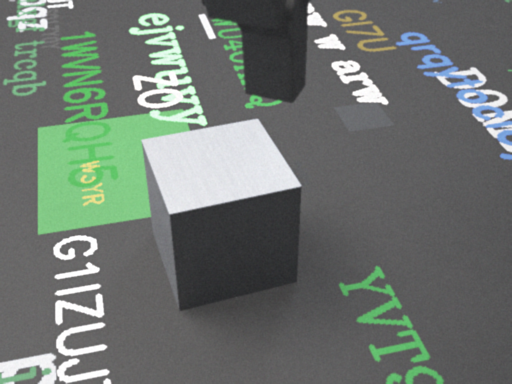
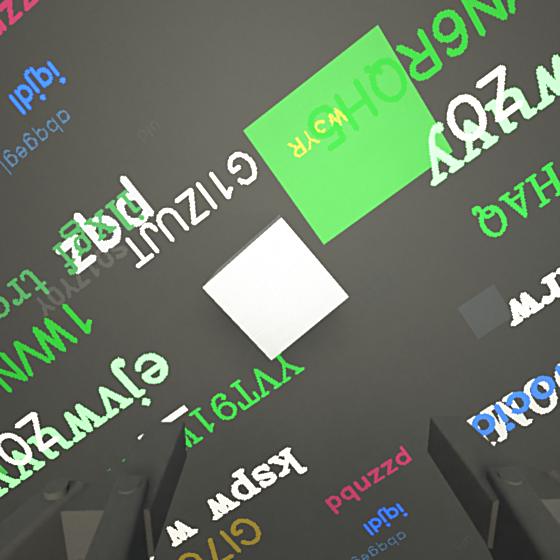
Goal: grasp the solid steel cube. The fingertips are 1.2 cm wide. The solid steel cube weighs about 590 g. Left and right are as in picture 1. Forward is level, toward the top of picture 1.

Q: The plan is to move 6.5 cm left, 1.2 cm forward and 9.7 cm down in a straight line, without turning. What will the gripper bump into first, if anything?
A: The table
